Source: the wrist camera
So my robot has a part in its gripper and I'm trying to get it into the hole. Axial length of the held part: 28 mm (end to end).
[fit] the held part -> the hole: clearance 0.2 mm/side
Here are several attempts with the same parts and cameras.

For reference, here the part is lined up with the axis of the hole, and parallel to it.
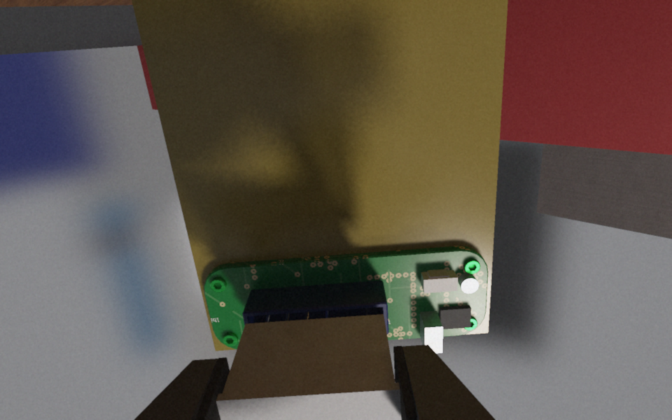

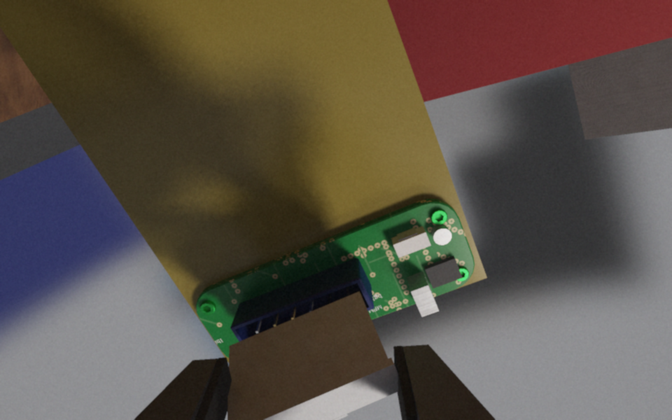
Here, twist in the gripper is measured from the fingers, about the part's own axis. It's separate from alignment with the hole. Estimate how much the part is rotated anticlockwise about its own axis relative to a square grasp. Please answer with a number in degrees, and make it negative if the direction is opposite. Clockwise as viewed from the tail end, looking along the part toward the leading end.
14
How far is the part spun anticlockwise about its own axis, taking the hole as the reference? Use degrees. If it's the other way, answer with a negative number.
-4
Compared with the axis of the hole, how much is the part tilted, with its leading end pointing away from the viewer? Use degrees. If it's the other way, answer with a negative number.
-3
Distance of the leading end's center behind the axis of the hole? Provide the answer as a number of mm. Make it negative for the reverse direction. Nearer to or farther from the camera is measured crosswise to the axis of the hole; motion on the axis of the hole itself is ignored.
0.0
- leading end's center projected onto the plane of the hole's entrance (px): (301, 318)

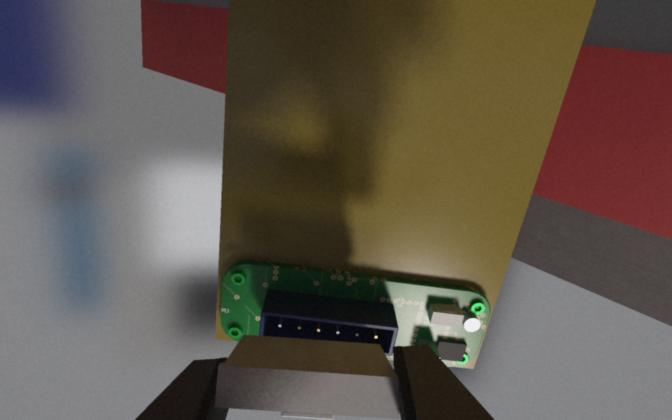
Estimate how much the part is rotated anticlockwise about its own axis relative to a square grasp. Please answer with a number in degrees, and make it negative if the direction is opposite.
-9
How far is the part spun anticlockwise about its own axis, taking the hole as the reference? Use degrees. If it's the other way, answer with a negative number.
3
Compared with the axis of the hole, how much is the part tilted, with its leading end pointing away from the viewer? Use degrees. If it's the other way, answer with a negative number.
24
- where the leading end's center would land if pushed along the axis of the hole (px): (312, 334)

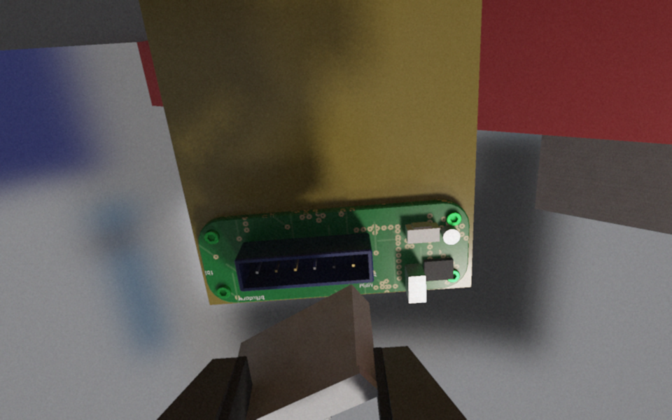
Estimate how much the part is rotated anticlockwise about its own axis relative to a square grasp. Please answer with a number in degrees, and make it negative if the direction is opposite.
30
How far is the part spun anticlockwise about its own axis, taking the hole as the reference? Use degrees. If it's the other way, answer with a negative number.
30
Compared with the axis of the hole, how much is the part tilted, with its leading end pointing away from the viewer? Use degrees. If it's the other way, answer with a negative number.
-11
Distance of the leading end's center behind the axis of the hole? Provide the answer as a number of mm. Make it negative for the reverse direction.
8.3
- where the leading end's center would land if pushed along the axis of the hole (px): (306, 295)

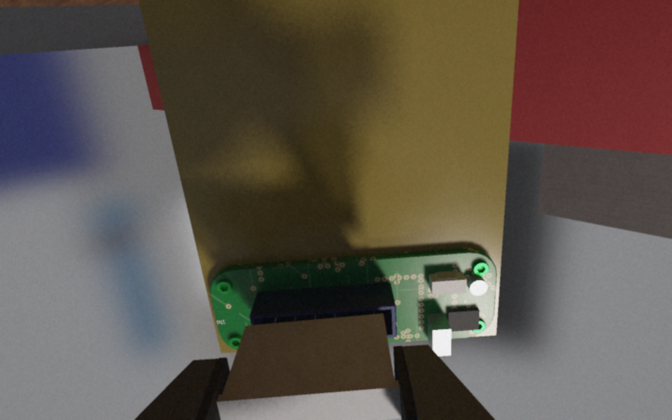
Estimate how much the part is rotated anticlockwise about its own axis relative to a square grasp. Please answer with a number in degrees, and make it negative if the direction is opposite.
1
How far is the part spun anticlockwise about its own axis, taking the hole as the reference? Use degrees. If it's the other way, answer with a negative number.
1
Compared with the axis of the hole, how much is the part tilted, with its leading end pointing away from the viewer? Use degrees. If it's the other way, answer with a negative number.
1
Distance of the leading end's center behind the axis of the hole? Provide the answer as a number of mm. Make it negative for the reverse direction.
0.4
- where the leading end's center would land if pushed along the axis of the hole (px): (316, 327)
